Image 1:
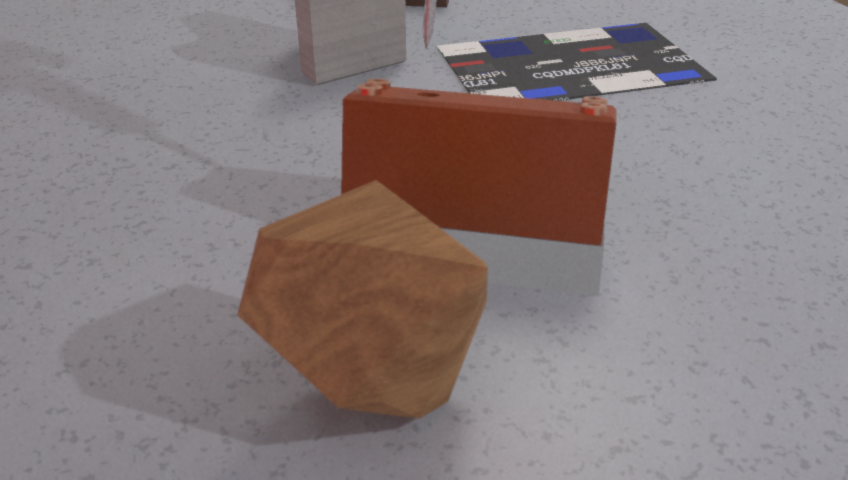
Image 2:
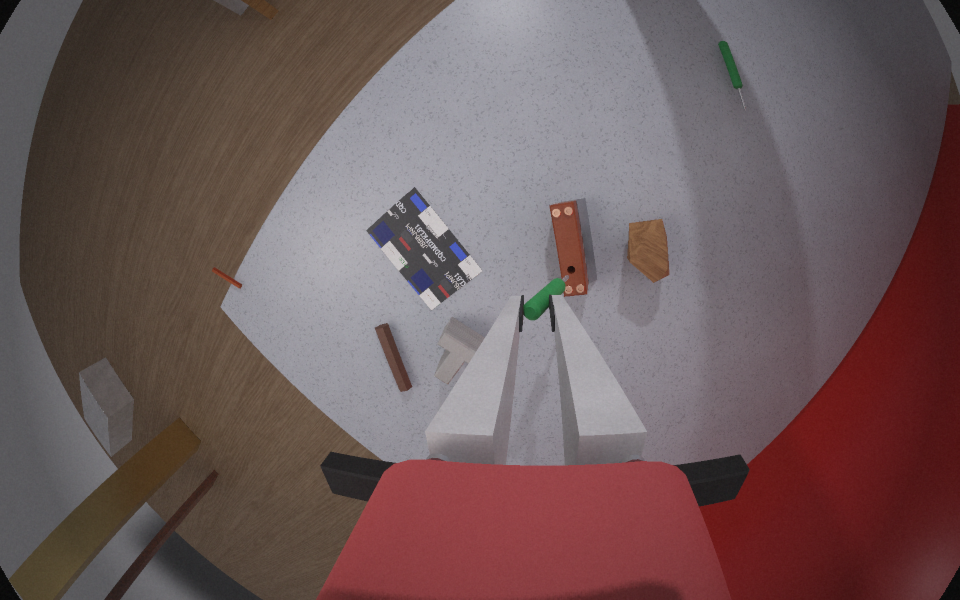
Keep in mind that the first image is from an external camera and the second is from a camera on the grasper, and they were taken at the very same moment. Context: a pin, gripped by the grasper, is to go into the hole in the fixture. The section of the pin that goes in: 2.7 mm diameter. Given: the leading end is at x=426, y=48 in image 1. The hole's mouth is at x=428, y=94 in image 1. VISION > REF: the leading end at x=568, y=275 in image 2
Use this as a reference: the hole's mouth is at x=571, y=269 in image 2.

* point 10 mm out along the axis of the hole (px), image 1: x=430, y=53
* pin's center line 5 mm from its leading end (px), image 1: x=428, y=27
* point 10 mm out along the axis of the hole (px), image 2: x=570, y=273
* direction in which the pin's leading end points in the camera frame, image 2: [0.49, -0.31, 0.81]
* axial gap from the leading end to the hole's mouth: 11.0 mm
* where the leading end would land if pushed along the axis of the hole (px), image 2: x=570, y=271
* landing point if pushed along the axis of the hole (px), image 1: x=424, y=93

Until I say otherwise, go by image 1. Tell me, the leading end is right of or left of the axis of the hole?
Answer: left

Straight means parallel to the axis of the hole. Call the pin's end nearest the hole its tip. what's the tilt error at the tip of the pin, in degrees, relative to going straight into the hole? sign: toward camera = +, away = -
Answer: +11°

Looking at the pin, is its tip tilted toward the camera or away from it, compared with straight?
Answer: toward

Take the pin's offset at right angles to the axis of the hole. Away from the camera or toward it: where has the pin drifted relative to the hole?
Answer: Away from it

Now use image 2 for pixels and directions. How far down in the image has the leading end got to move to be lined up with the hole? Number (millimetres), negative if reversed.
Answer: -1.4
